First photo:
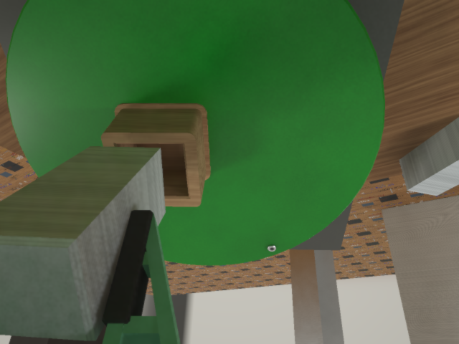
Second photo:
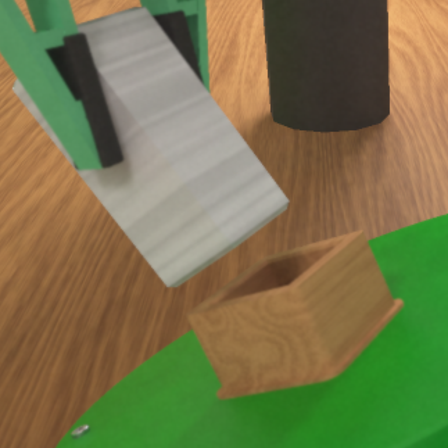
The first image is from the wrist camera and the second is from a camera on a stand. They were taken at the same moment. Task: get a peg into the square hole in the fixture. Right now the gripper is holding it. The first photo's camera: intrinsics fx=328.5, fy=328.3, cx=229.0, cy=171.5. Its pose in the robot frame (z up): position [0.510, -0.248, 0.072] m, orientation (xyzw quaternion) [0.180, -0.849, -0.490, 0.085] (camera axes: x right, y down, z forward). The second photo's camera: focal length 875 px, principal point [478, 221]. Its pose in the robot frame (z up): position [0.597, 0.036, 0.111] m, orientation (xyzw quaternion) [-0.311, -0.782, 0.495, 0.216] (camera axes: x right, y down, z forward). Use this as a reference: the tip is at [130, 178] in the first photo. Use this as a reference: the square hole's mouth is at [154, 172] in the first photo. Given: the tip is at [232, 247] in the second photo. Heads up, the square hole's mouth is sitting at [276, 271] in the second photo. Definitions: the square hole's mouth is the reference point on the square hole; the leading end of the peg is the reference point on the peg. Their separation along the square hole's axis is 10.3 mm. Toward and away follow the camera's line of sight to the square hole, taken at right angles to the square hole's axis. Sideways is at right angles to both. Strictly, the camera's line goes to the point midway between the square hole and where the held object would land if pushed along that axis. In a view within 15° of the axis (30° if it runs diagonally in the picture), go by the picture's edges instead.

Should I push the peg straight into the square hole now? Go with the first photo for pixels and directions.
No. Swing the peg's tail end 8° right and 11° away from the camera, pivoting on its tip. Move the peg 6.9 mm right and 1.2 mm away from the camera. Then guide it straight in.
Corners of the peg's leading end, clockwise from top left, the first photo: [95, 148], [158, 150], [163, 207], [104, 205]
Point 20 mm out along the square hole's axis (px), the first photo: [140, 205]
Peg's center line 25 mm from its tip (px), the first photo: [99, 211]
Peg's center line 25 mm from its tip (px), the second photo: [168, 162]
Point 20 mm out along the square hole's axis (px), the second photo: [241, 198]
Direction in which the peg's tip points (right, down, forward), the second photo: [0.57, 0.81, 0.16]
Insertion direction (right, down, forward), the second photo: [0.36, 0.90, 0.25]
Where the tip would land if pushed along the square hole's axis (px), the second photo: [251, 284]
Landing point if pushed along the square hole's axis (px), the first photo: [138, 163]
